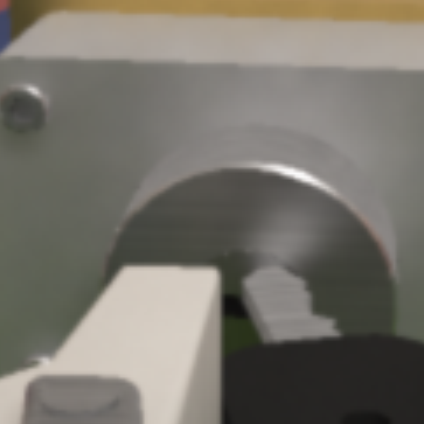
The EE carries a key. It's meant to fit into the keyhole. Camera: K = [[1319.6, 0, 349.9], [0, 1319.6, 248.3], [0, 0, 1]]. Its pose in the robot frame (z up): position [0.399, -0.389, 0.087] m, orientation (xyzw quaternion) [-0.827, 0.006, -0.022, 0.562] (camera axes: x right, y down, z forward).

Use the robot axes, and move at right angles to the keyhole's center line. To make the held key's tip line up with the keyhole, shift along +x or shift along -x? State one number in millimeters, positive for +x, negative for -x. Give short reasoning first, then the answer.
Move right ≈ -1.5 mm, along [0.98, -0.05, -0.18]
Move to the far side ≈ 4.0 mm, along [-0.18, 0.01, -0.98]
x: -1.5 × 0.98 + 4.0 × -0.18 = -2.2 mm
=> -2.2
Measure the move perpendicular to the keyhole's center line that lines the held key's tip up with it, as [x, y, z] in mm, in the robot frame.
[-2.2, 0.1, -3.6]
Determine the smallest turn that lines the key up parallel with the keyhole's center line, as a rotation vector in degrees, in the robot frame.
[1, 0, -16]
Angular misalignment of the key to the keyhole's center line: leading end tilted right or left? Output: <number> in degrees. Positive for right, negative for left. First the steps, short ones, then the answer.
Leading end at (269, 276)
30 mm back along its center line: (348, 411)
If it were straight, that would be at (242, 419)
The difference has a component of 101.9 px right
At about 12.28 px/mm, that's 101.9 / 12.28 = 8.3 mm
Its back end leans asin(8.3 / 30) = 16° that way, so its leading end points left
=> -16
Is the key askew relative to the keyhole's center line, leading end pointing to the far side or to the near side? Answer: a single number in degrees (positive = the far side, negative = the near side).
4
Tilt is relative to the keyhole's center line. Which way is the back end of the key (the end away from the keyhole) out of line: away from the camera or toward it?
Toward it
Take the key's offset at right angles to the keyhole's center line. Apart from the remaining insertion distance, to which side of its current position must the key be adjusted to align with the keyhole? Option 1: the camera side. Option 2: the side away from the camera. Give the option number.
2
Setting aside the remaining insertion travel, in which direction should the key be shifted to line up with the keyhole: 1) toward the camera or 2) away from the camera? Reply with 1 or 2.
2
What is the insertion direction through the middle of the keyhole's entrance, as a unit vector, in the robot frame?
[0.05, 1.00, 0.00]
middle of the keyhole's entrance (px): (248, 306)
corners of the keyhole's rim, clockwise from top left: (213, 294), (283, 296), (283, 319), (213, 317)
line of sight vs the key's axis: 25°
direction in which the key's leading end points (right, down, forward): [-0.27, -0.35, 0.90]
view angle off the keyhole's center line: 25°
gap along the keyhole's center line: 0.5 mm
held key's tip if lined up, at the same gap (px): (248, 308)
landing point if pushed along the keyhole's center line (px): (270, 275)
